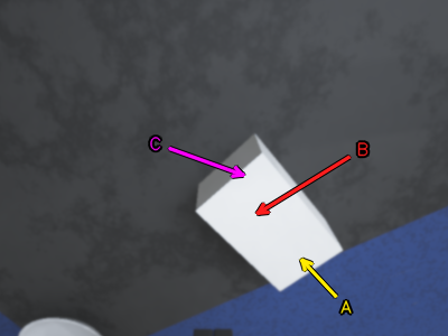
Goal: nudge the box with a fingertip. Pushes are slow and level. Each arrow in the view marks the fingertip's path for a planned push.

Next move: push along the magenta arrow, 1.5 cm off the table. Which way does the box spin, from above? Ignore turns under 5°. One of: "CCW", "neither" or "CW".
CW
